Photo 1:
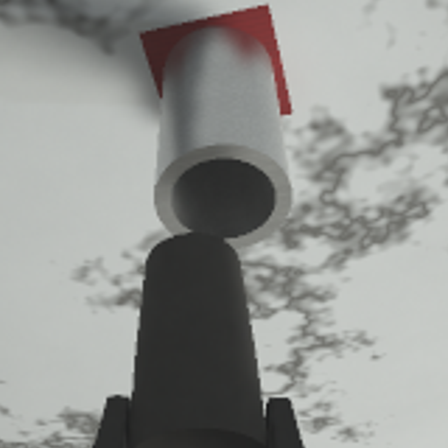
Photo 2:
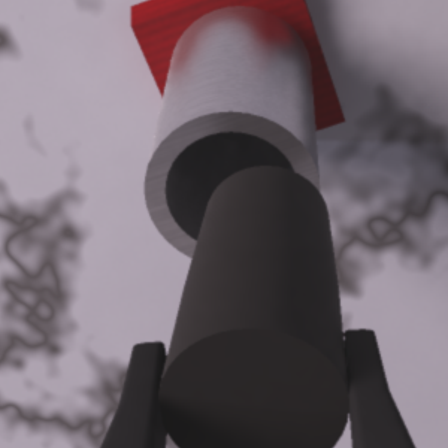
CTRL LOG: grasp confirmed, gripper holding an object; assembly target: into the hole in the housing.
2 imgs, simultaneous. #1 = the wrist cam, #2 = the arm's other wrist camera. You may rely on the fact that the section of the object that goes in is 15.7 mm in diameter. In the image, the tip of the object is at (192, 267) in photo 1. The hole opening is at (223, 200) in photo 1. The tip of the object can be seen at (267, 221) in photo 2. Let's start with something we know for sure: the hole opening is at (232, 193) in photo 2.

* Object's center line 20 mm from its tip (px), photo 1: (196, 378)
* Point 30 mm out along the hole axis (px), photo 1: (228, 352)
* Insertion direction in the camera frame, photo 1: [0.01, -0.57, 0.82]
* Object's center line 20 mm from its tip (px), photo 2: (259, 323)
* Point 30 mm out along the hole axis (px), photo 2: (221, 333)
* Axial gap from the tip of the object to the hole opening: 12.3 mm
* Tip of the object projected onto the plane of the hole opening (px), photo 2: (267, 172)
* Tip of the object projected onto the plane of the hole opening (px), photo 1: (193, 212)

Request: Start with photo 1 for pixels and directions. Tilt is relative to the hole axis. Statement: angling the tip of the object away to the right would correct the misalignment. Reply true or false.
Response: true

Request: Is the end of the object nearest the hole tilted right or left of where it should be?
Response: left

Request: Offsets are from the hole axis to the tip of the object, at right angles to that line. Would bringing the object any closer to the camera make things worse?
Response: No

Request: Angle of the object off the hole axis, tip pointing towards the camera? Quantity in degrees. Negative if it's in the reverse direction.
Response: 0

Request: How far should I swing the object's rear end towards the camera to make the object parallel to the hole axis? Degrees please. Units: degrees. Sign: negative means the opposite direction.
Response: 0
